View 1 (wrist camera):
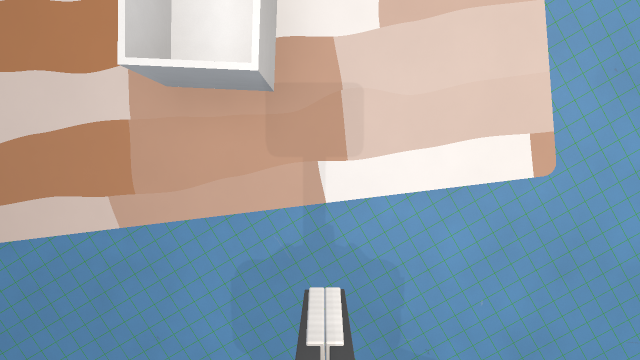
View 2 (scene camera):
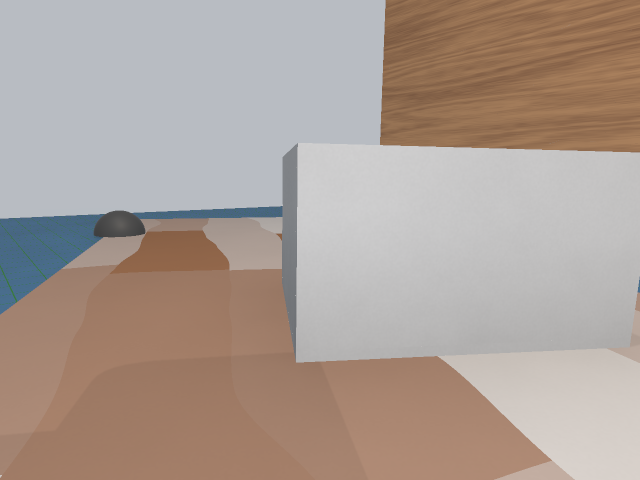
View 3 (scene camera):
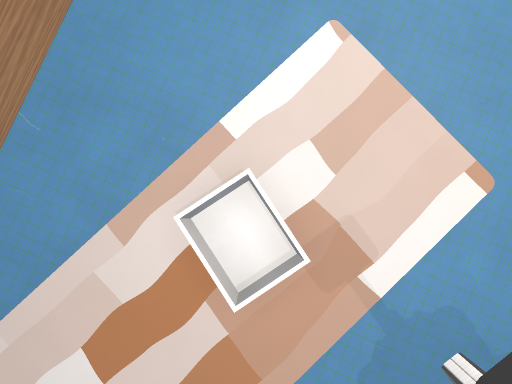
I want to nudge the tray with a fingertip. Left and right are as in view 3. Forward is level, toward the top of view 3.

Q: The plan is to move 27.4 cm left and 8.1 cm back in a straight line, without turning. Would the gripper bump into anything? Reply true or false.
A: false
